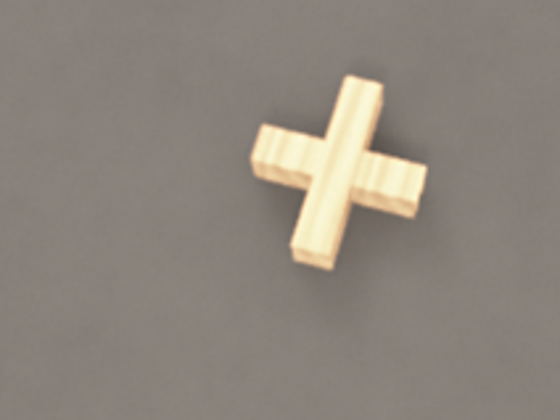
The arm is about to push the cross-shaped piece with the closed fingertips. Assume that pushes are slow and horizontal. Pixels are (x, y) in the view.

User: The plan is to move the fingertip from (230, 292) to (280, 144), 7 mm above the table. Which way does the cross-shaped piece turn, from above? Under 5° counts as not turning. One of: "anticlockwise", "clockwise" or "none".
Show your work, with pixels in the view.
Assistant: In the view, it goes mostly up.
The center of mass is at (338, 171).
The push's line passes left of the center of mass.
Pushing up, left of the center of mass, turns it clockwise.
Answer: clockwise
